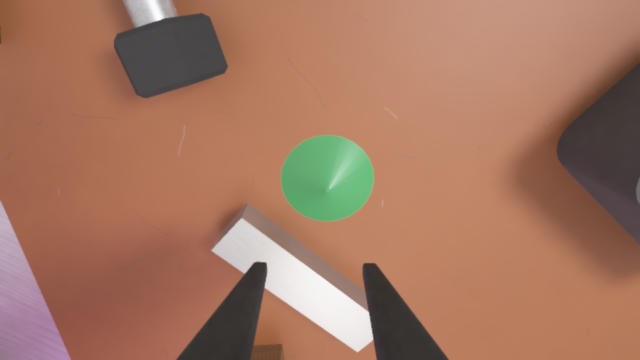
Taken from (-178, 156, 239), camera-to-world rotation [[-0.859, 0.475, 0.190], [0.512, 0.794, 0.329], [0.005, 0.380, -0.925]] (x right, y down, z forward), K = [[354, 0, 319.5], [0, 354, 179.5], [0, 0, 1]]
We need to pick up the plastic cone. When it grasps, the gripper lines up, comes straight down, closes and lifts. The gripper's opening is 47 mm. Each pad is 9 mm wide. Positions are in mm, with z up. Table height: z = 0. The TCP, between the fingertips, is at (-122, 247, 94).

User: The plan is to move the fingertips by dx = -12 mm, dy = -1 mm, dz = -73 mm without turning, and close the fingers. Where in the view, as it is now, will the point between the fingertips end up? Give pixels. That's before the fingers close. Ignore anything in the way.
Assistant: (330, 193)

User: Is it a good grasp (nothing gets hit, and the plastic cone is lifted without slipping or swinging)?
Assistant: No

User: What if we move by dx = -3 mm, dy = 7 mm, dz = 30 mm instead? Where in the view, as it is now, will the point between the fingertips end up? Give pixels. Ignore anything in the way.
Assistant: (329, 320)

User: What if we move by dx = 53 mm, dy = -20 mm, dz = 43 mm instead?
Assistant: (172, 356)
